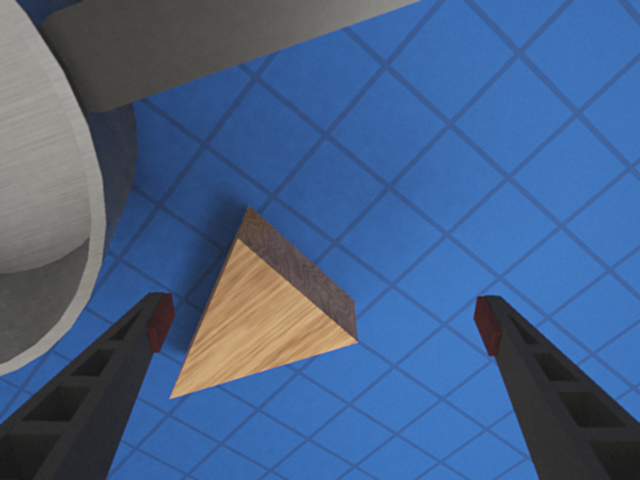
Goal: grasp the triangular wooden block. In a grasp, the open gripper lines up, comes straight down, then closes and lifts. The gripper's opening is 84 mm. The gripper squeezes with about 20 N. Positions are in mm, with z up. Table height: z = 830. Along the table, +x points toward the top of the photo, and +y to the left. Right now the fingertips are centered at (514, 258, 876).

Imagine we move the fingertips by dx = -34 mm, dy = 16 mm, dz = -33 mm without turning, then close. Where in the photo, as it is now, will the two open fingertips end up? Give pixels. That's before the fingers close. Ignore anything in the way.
(167, 328) and (395, 330)

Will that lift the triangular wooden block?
Yes.

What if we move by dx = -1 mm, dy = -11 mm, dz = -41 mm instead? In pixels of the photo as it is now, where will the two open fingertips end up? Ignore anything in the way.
(237, 238) and (476, 240)

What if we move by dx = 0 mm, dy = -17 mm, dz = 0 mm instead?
(235, 304) and (536, 307)

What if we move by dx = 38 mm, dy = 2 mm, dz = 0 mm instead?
(144, 177) and (487, 179)

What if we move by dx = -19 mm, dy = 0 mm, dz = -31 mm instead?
(205, 296) and (445, 298)

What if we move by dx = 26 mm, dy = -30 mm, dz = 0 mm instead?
(276, 222) and (605, 224)

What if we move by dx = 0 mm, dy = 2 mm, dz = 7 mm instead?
(158, 318) and (472, 321)
